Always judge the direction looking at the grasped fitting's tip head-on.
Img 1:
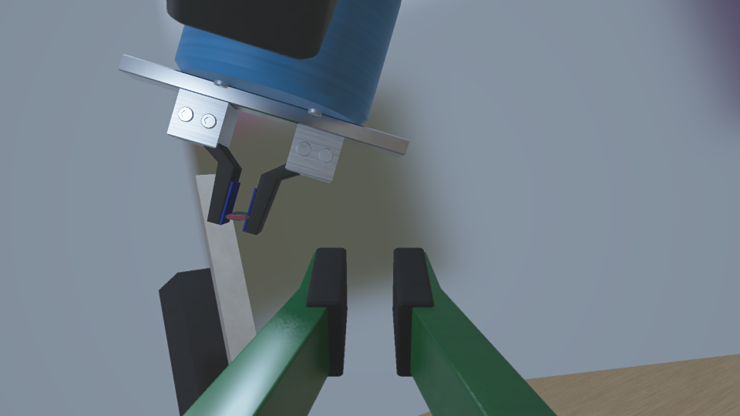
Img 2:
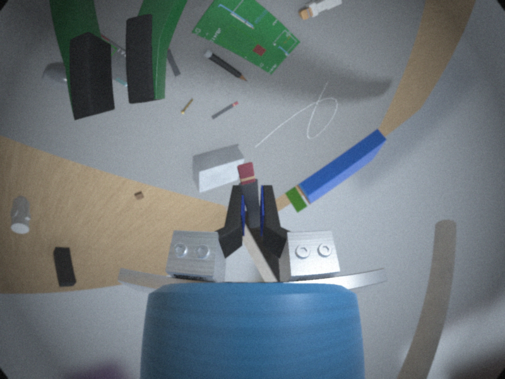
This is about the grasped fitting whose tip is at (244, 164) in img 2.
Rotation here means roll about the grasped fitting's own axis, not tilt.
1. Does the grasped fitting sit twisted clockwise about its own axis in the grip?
No

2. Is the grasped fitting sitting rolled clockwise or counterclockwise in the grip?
Counterclockwise
